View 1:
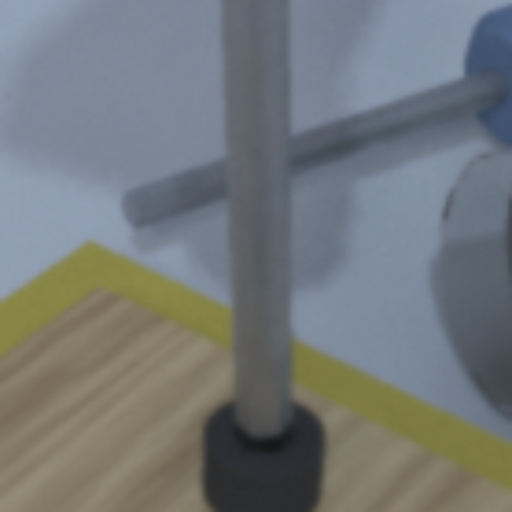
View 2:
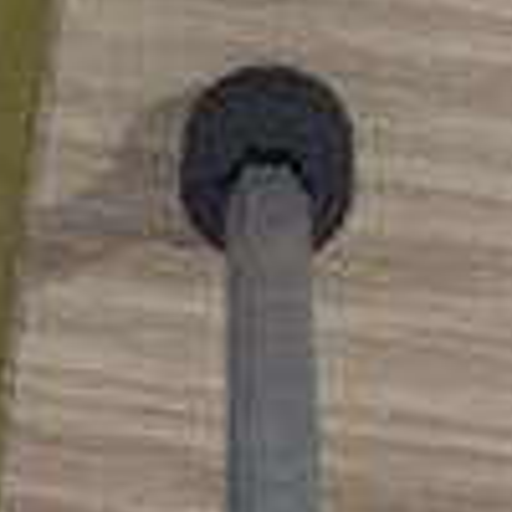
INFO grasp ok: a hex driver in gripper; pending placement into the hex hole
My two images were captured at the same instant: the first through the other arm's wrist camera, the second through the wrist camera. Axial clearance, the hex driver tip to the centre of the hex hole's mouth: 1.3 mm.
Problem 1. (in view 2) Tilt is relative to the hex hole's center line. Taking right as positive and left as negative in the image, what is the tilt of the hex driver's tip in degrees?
-1.6°
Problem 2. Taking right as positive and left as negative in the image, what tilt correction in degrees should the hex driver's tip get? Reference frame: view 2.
1.6°
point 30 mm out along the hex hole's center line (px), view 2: (258, 400)
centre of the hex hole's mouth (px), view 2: (267, 188)
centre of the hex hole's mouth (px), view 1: (264, 431)
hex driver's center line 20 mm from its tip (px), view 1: (260, 253)
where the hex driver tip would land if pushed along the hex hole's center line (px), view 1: (263, 431)
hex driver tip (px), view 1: (264, 421)
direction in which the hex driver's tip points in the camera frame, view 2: [-0.03, -0.50, 0.87]
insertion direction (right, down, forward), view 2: [-0.01, -0.46, 0.89]
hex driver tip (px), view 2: (267, 196)
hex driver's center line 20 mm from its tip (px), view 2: (270, 344)
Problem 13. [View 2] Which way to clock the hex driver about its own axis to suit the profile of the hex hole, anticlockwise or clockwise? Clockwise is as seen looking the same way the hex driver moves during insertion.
clockwise
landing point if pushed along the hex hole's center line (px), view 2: (267, 188)
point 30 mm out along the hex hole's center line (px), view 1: (275, 169)
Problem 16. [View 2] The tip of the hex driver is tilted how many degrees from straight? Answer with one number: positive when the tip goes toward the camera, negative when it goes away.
+2.3°
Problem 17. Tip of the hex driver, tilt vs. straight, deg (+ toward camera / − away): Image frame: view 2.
2.3°
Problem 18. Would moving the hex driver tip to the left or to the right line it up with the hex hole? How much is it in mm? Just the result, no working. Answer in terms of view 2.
0.1 mm left
